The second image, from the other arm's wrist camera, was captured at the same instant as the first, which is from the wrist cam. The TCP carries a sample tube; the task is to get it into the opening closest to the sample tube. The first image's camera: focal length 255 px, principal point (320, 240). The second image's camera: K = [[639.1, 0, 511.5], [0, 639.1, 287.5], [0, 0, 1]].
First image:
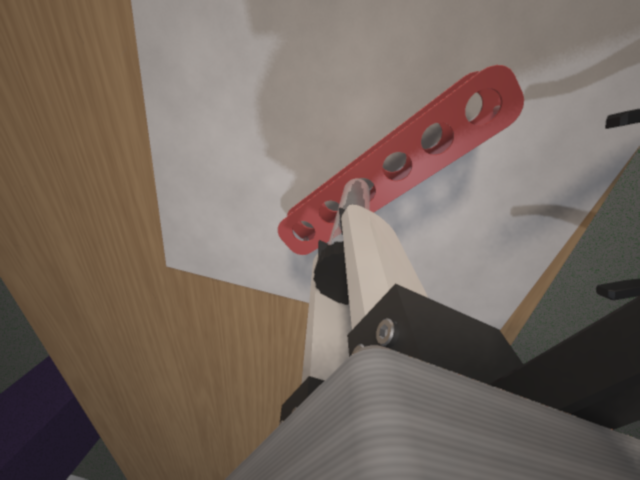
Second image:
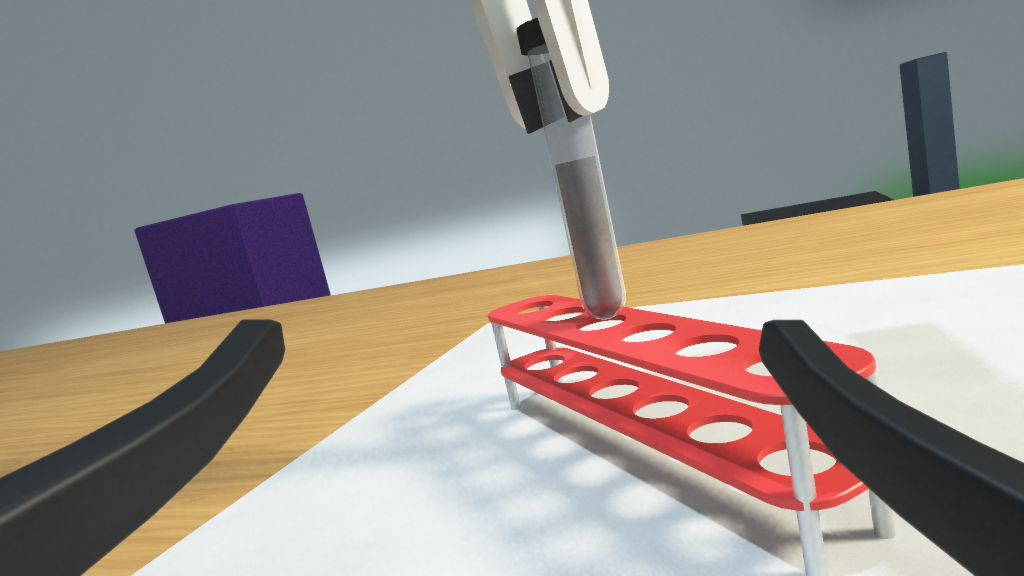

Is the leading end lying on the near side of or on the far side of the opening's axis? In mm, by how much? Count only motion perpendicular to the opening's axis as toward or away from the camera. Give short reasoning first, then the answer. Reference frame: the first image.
The first image: leading end at (356, 188), opening at (362, 191)
The second image: leading end at (607, 317), opening at (600, 322)
Let g be the gap along the axis, d the offset away from the first image's camera, and s the offset to the right in the first image
s ≈ -3.9 mm
In the first image it looks -2.3 mm out along the axis: 0.28 g + 0.96 d + 0.03 s = -2.3
In the second image it looks 1.1 mm out along the axis: 0.97 g + 0.04 d - 0.25 s = 1.1
Solving: g = 0.2 mm, d = -2.3 mm
Answer: Near side, 2.3 mm
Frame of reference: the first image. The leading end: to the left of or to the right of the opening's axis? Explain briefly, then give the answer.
Leading end at (356, 188), opening at (362, 191)
Gap along the axis ≈ 0.2 mm
Pushed straight in, it lands at (356, 188)
Its miss has a component of 5.5 px left
Scale that way ≈ 1.4 px/mm
Offset = 5.5 / 1.4 = 3.9 mm
Answer: Left
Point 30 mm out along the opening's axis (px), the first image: (361, 205)
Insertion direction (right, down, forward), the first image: [0.16, -0.46, 0.88]
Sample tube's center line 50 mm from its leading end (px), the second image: (580, 189)
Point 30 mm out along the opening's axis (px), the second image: (585, 245)
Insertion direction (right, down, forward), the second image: [0.22, 0.96, 0.18]
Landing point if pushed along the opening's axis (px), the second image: (607, 318)
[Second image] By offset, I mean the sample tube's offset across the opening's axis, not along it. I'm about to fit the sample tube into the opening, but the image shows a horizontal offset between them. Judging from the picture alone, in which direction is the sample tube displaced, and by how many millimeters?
Right, 2.8 mm.
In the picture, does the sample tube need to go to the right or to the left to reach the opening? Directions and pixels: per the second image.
It needs to go to the left.
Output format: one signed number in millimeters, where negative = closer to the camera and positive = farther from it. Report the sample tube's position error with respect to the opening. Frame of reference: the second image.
3.6
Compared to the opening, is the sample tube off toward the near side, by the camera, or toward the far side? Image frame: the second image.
Toward the far side, 3.6 mm.
